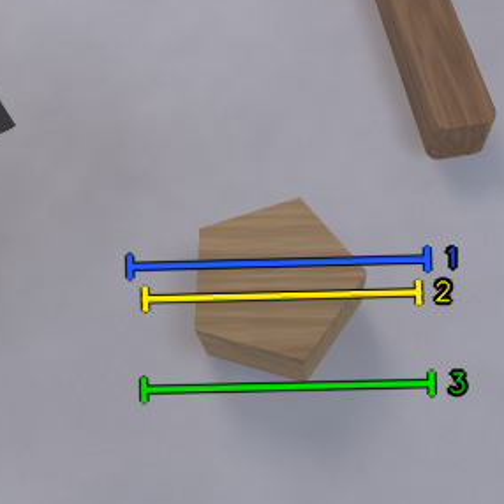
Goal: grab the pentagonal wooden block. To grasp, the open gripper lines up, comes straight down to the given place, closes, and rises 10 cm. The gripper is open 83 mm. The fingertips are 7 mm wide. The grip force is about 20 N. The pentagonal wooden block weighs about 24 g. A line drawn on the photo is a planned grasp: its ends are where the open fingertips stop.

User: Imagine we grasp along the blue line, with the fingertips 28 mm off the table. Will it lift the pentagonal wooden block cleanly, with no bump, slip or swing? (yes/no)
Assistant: no
